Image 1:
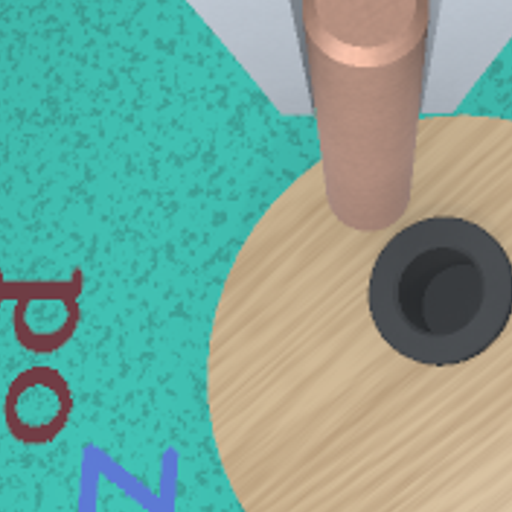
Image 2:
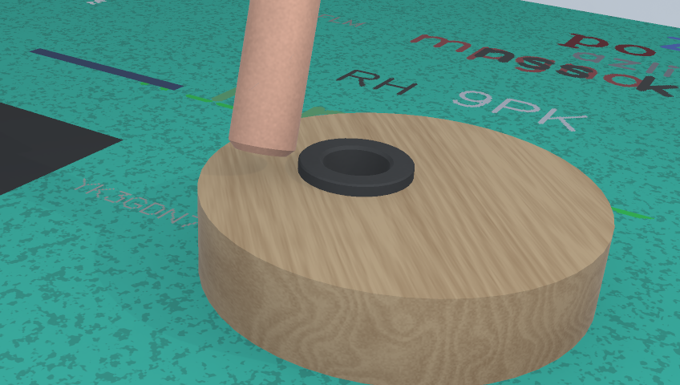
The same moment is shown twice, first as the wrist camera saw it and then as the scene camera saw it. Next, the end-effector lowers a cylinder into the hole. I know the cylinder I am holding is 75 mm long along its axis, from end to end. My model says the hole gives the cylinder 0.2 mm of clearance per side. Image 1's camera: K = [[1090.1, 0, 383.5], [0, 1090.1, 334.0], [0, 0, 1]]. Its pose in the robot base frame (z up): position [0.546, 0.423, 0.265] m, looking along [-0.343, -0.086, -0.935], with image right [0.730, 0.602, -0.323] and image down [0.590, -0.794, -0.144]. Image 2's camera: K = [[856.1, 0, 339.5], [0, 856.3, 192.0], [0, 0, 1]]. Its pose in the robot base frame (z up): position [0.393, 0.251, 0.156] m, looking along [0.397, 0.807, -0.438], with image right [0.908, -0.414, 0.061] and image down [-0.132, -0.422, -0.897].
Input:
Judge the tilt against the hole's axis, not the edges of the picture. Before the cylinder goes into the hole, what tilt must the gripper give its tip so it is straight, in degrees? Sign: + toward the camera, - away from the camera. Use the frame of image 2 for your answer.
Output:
-18°
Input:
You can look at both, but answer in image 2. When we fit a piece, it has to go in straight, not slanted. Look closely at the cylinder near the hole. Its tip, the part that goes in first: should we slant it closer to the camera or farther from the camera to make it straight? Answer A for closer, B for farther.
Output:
B
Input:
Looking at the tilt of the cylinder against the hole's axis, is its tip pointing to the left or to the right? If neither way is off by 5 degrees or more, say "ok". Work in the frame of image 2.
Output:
Left
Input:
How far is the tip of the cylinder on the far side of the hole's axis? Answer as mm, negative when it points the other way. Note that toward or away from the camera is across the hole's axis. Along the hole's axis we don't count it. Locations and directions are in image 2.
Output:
-3.1
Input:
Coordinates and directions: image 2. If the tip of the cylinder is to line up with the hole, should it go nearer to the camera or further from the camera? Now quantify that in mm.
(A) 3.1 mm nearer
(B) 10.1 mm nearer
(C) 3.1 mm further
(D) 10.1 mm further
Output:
C
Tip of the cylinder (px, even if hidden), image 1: (368, 193)
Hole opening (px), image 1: (438, 289)
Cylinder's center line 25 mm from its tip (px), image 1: (367, 146)
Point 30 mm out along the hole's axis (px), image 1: (386, 254)
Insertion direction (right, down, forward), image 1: [0.32, 0.14, 0.94]
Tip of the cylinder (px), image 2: (260, 151)
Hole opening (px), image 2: (356, 160)
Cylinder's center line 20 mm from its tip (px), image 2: (274, 66)
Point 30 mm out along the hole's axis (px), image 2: (366, 37)
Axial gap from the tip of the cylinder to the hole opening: 2.2 mm
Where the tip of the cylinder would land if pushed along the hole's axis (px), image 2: (260, 160)
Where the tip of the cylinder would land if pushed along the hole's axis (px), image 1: (372, 197)
